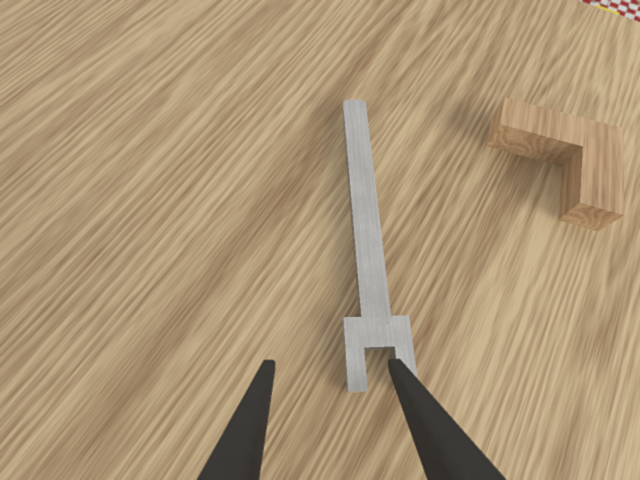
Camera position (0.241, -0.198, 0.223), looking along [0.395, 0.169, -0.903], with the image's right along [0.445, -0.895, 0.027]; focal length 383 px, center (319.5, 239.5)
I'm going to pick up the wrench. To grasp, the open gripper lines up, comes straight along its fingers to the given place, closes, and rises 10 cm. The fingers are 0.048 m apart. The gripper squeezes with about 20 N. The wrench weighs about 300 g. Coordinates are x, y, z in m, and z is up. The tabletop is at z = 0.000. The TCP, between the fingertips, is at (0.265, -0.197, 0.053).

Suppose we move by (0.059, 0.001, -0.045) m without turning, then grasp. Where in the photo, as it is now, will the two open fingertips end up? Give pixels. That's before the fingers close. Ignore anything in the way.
(329, 280) and (409, 280)

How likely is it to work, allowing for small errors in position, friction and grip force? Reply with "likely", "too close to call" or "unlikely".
likely

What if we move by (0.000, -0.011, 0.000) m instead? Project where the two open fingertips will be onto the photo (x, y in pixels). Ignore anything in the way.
(298, 376) and (411, 375)
